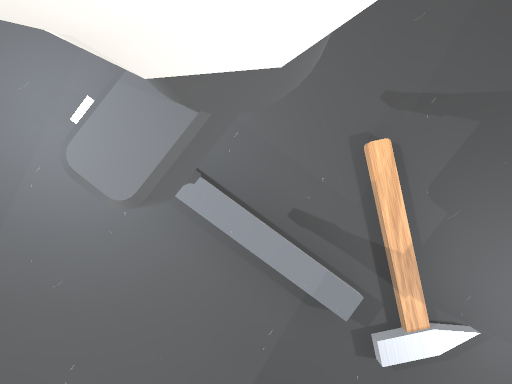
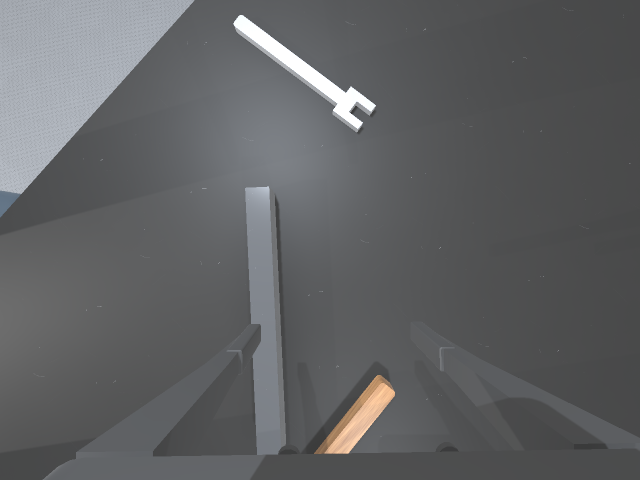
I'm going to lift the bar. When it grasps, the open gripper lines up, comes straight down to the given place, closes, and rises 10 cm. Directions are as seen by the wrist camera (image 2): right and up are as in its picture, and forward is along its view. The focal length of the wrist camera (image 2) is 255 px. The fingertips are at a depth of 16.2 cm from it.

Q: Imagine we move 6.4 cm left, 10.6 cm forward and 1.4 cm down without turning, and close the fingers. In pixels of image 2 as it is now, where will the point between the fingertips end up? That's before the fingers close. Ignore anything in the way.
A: (268, 309)

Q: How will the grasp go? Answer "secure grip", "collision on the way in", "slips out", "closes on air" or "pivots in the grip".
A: secure grip
